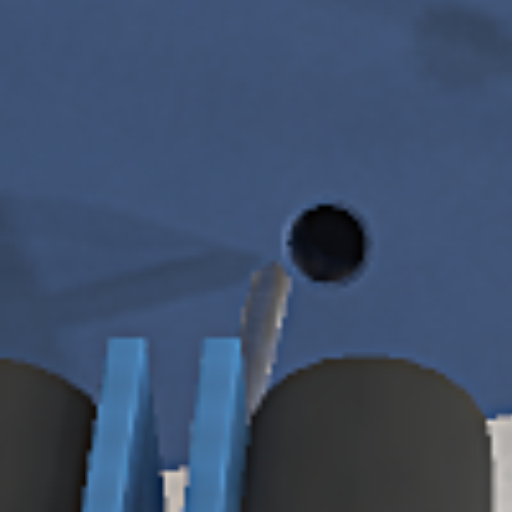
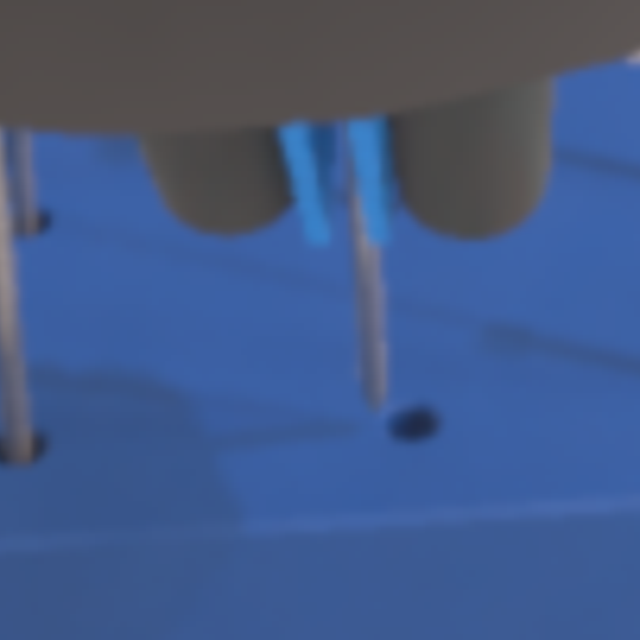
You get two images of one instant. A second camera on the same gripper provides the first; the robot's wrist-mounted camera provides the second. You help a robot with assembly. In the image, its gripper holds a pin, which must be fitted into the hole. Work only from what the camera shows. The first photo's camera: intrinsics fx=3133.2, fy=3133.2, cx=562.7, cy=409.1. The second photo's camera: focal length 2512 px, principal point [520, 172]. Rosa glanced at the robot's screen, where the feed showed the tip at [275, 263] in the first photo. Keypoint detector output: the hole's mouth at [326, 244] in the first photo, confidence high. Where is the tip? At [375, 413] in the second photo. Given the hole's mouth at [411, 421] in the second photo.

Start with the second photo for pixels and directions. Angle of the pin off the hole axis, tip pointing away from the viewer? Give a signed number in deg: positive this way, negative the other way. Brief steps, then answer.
If it were straight, the pin would be seen about 51° from end-on
It's seen about 34° from end-on
Its back end leans 51 - 34 = 17° toward the viewer, so its tip points away from the viewer
=> 17

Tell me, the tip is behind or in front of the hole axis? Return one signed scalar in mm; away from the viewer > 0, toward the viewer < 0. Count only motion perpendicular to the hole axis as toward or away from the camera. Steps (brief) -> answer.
Tip at [375, 413], hole at [411, 421]
Gap along the axis ≈ 1.3 mm
Pushed straight in, it lands at [375, 427]
Its miss has a component of 6.9 px toward the viewer
Scale that way ≈ 8.74 px/mm
Offset = 6.9 / 8.74 = 0.8 mm
=> -0.8
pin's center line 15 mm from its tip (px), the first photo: [248, 375]
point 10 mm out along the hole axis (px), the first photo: [316, 256]
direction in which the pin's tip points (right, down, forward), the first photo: [0.00, -0.39, 0.92]
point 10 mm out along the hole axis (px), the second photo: [413, 311]
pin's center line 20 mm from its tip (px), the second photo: [365, 243]
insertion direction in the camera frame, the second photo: [-0.04, 0.83, 0.55]
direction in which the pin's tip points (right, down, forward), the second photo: [-0.01, 0.64, 0.77]
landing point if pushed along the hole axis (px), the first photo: [276, 261]
